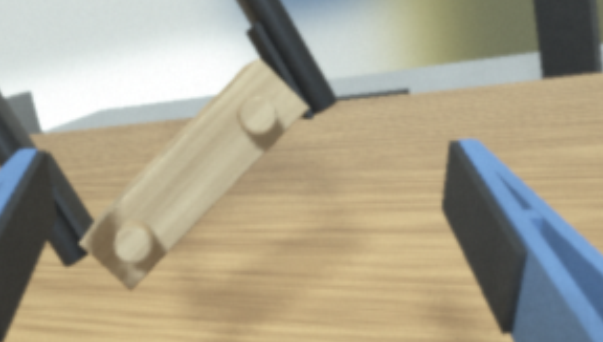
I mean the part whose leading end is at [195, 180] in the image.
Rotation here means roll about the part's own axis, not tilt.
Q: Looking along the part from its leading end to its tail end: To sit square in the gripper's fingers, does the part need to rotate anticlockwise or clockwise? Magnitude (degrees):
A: Clockwise, 14°
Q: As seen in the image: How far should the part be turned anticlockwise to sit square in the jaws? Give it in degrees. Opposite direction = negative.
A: -14
